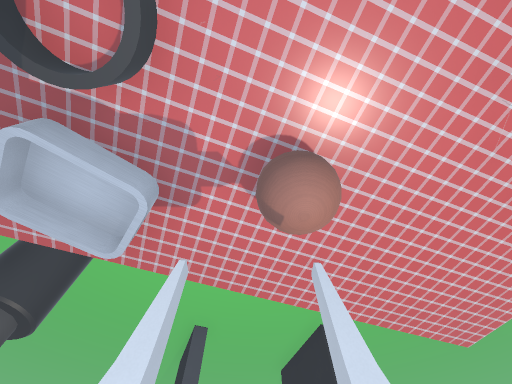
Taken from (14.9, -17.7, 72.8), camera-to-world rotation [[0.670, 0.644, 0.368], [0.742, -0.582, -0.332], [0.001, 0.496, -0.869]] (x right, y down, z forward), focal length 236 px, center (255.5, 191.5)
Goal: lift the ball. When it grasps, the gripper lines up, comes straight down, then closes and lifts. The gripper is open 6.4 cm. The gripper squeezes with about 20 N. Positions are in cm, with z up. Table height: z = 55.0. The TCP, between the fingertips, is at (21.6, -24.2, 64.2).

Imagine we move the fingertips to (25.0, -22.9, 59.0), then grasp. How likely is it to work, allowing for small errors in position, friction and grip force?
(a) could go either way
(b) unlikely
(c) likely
b
